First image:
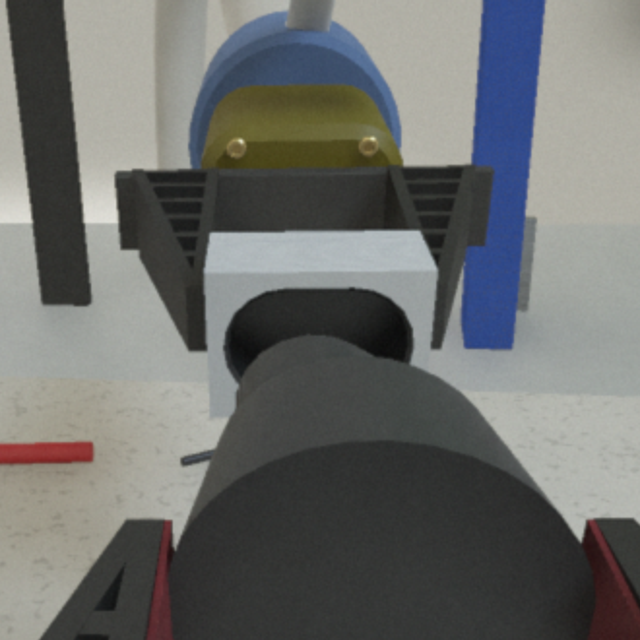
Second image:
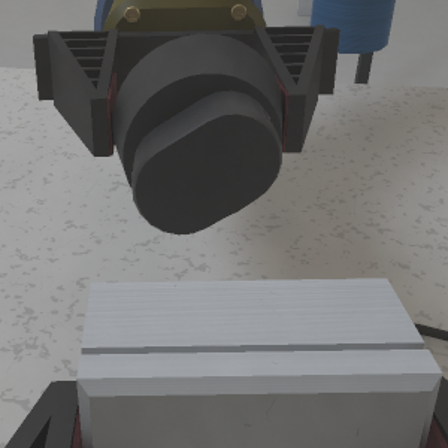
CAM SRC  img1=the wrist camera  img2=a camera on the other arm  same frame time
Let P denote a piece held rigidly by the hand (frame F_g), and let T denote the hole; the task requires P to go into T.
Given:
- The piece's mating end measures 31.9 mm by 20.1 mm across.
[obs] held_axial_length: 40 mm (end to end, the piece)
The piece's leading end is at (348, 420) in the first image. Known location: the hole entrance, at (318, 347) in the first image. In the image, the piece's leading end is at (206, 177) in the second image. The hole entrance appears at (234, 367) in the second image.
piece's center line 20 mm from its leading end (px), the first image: (361, 504)
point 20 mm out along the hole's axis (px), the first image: (324, 398)
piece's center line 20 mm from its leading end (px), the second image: (201, 145)
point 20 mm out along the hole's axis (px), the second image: (223, 300)
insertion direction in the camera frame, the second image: [0.00, 0.52, -0.85]
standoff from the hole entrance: 0.0488 m
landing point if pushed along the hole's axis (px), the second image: (228, 299)
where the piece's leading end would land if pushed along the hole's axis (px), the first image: (327, 287)
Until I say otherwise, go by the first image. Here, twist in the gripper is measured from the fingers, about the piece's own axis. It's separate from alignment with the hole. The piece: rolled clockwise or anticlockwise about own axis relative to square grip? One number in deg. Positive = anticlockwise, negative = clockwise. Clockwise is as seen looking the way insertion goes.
-31.3
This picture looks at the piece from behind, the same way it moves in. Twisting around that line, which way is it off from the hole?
Clockwise.
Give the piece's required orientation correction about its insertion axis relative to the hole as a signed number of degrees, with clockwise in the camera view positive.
-31.3°
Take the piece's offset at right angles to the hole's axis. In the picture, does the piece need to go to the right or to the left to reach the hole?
It needs to go to the left.
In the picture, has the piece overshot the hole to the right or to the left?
It has overshot to the right.
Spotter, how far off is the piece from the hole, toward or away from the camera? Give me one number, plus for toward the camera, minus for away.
+11.4 mm
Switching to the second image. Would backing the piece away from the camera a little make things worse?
No
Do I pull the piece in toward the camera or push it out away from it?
Push it out away from the camera, 11.8 mm.
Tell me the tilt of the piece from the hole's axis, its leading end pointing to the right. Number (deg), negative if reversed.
0.0
